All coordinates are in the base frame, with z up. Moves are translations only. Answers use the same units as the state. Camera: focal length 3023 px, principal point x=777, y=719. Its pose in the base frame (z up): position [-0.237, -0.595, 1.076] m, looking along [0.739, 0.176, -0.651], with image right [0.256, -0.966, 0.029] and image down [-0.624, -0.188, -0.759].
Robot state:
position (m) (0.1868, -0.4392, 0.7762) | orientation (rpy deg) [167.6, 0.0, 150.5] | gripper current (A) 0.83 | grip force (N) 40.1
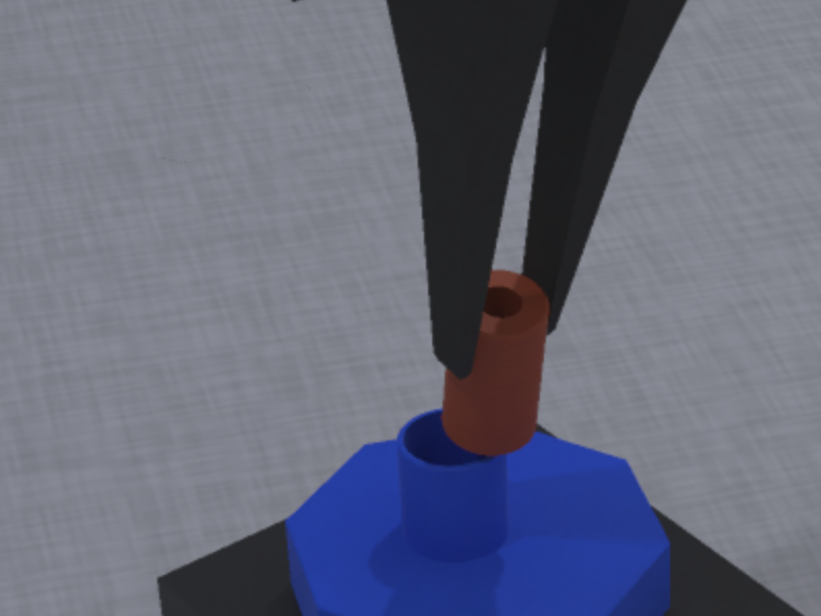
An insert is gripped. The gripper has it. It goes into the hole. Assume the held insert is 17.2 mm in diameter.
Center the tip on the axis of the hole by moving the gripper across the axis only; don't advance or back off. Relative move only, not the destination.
(-0.0020, 0.0068, 0.0000)
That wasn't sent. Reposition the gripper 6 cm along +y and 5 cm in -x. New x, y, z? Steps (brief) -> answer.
Now at (0.1868, -0.4392, 0.7762)
Move by (-0.0500, 0.0600, 0.0000)
x: 0.1868 - 0.0500 = 0.1368
y: -0.4392 + 0.0600 = -0.3792
z: 0.7762 + 0.0000 = 0.7762
Answer: (0.1368, -0.3792, 0.7762)
